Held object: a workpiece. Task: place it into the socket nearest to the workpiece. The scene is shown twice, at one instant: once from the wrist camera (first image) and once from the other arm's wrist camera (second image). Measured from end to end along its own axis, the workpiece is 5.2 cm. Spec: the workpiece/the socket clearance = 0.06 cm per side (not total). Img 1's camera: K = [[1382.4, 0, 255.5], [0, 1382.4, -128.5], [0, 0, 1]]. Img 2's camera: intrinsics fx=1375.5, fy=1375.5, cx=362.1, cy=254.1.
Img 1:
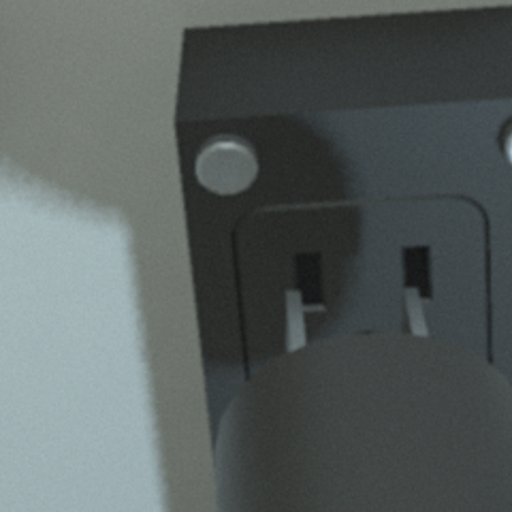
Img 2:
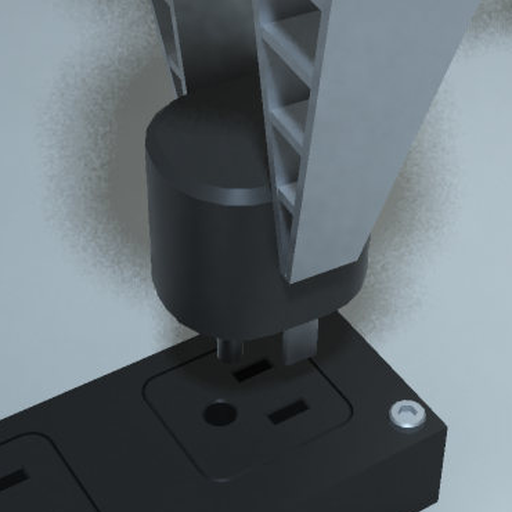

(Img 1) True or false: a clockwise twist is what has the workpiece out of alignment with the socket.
True
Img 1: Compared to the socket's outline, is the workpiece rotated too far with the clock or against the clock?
with
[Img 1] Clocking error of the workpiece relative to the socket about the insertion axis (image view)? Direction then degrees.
CW 5 deg
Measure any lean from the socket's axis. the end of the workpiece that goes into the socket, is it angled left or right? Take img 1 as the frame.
left
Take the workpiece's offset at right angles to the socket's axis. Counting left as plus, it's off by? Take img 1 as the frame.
2 mm
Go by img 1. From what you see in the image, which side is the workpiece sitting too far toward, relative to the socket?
The left
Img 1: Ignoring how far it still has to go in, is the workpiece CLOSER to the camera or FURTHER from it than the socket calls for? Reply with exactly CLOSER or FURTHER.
CLOSER
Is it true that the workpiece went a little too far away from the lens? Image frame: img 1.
No
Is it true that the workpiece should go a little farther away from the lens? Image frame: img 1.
Yes
